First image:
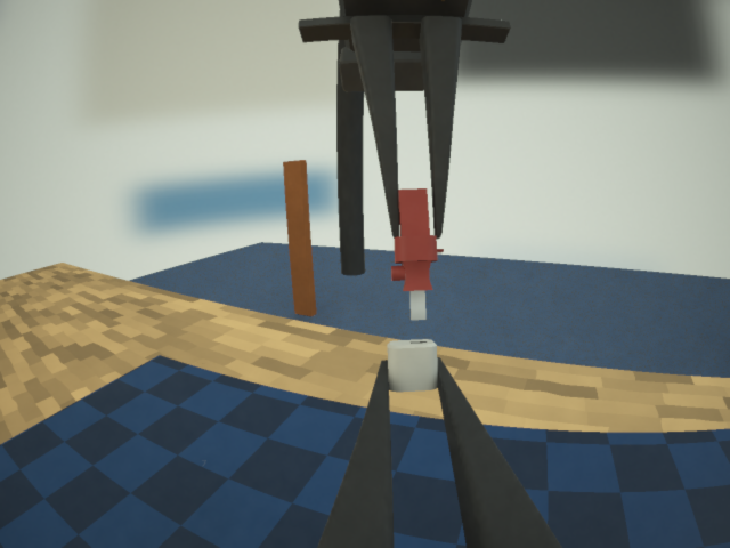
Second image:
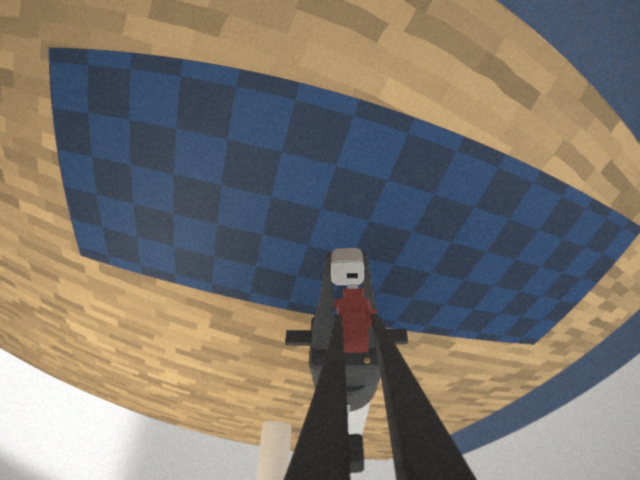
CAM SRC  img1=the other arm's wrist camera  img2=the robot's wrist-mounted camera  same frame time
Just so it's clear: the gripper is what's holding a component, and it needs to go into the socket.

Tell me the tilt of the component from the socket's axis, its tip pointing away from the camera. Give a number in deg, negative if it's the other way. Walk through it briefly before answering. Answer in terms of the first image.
If it were straight, the component would be seen about 86° from end-on
It's seen about 86° from end-on
Its back end leans 86 - 86 = 0°
Answer: 0

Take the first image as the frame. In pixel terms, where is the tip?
(418, 319)

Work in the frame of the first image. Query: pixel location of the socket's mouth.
(418, 342)

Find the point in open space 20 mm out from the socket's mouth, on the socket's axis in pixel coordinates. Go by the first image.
(417, 292)

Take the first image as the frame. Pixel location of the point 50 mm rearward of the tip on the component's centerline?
(412, 195)

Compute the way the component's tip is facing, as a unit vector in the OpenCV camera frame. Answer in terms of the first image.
[0.04, 1.00, -0.07]

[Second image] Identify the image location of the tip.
(352, 285)

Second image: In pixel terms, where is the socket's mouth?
(352, 275)

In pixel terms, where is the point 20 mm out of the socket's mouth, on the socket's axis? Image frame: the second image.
(353, 293)

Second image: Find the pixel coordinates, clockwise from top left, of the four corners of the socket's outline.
(346, 273), (357, 272), (357, 278), (346, 278)

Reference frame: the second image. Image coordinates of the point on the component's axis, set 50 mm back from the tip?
(355, 342)

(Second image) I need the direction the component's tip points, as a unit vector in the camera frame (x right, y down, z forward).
[0.07, -0.37, 0.93]

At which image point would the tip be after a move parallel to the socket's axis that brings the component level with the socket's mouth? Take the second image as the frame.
(352, 278)

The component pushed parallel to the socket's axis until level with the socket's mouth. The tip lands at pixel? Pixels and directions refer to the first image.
(419, 342)

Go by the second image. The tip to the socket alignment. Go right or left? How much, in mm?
right, 0.1 mm
